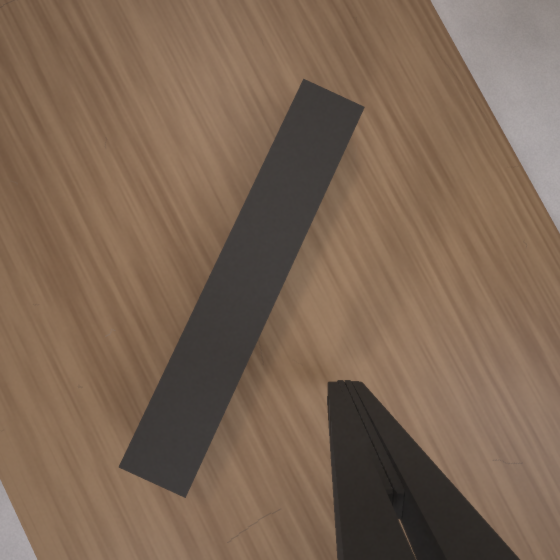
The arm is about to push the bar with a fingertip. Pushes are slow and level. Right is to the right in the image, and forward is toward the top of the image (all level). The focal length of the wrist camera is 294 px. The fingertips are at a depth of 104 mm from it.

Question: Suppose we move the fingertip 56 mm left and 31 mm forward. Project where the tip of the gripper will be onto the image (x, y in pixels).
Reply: [184, 301]

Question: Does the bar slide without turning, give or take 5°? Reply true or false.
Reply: false

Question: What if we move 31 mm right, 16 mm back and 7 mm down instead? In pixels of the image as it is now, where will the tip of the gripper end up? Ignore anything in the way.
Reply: [421, 427]

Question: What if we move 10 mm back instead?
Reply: [343, 419]

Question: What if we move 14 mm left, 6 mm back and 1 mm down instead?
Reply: [302, 404]
